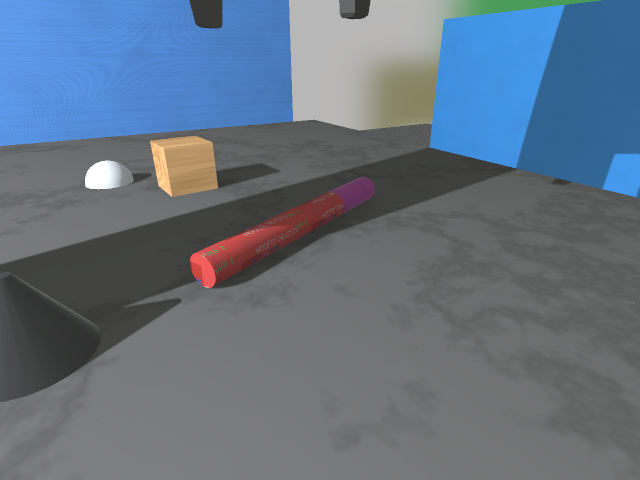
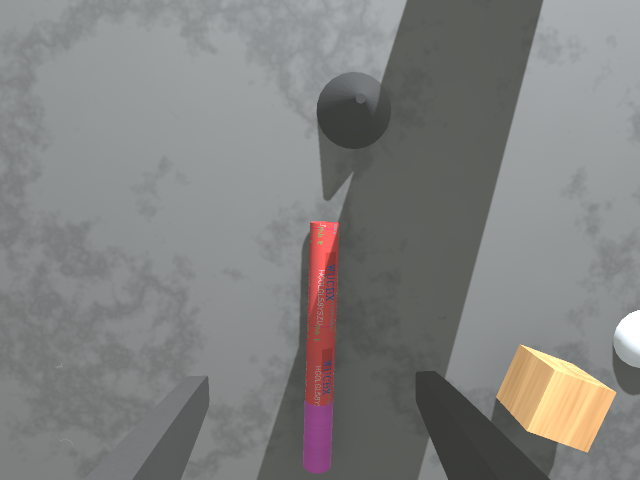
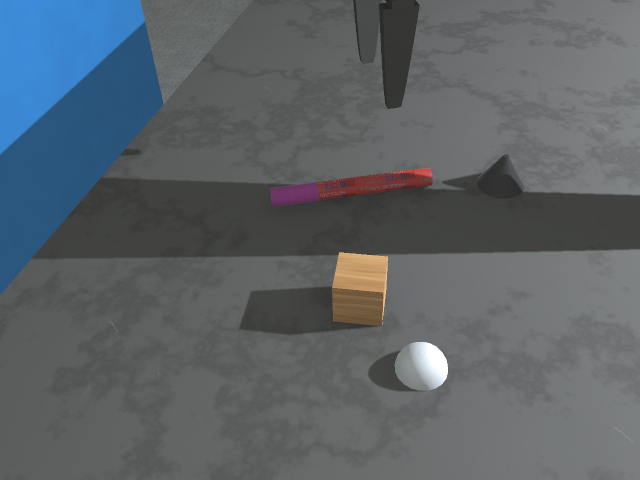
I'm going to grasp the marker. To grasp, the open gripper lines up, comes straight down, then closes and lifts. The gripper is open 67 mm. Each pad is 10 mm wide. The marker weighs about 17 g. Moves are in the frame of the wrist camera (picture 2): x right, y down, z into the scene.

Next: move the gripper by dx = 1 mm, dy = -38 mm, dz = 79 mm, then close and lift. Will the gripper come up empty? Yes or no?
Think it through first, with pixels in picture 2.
Open fingertips: (251, 259) and (381, 257)
Their height above the table: 19 mm
Way in: clear.
Between the pads: nothing. They close 3 mm short of it.
Answer: Yes
